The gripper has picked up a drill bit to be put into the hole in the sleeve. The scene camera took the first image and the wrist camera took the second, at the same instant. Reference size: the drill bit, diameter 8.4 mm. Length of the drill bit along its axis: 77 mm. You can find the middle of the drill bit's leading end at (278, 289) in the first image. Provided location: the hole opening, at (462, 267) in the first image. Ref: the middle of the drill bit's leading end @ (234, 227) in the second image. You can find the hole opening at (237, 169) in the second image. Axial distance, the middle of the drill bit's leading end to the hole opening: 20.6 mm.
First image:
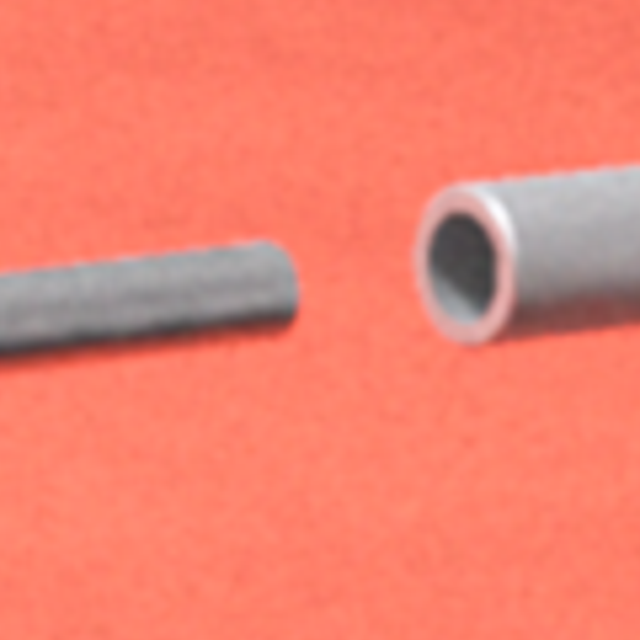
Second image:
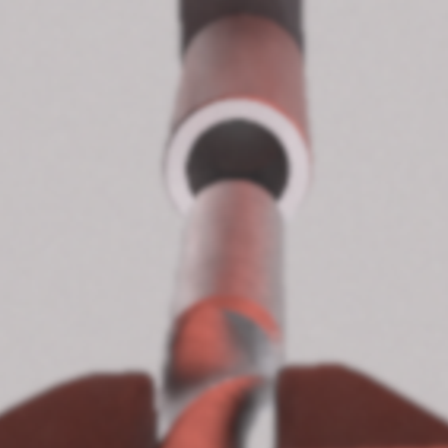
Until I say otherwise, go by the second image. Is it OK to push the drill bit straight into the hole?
Yes. It's lined up and straight, so guide it straight in.
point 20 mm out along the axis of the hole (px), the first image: (283, 289)
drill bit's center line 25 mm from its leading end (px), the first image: (40, 319)
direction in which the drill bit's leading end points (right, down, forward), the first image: [0.77, -0.22, 0.60]
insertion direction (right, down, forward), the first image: [0.78, -0.21, 0.59]
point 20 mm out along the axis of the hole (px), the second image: (234, 225)
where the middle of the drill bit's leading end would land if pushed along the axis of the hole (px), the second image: (238, 169)
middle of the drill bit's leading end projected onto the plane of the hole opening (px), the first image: (462, 267)
